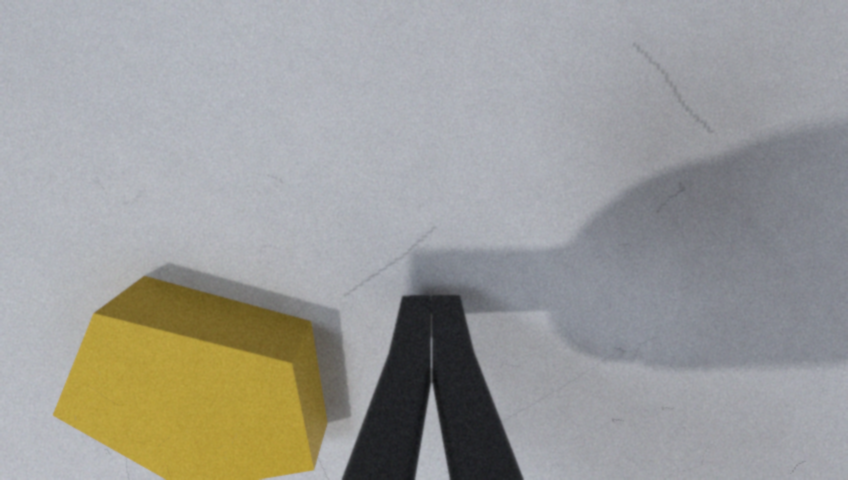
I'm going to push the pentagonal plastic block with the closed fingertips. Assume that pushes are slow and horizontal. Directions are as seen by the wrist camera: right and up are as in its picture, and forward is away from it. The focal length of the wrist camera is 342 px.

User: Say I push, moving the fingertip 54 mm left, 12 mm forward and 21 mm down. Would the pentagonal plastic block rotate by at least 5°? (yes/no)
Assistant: no
